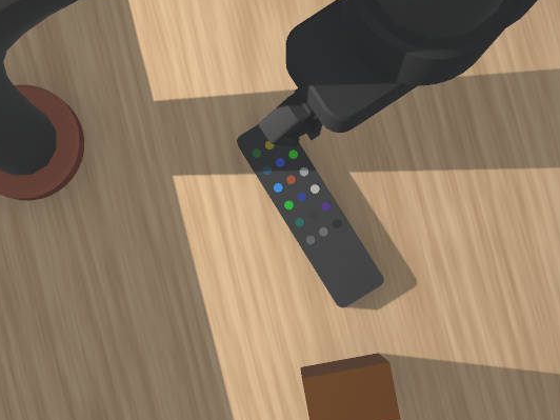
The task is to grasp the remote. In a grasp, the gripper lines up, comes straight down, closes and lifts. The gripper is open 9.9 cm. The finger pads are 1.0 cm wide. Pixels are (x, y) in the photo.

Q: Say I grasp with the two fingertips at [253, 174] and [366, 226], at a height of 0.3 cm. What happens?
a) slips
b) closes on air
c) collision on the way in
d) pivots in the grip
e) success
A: c
